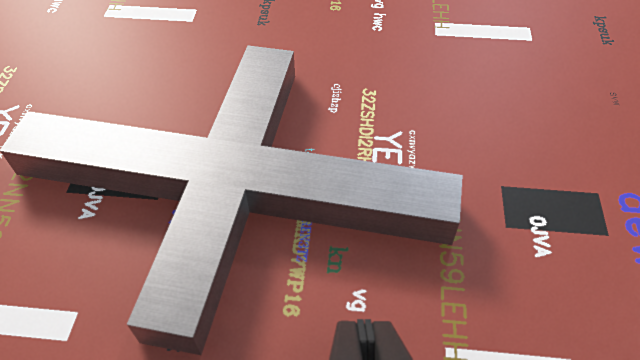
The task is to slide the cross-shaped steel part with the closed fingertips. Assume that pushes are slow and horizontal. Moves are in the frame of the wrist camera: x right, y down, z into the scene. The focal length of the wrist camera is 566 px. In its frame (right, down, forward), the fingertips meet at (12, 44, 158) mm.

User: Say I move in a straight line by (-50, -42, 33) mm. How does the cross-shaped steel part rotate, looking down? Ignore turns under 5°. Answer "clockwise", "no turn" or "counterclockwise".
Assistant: clockwise

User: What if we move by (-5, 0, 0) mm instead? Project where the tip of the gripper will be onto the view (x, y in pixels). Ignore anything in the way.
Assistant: (346, 337)

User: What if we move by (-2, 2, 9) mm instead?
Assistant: (355, 334)

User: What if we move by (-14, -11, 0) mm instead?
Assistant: (314, 296)

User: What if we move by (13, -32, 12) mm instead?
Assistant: (403, 219)

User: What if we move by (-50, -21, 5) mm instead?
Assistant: (188, 259)
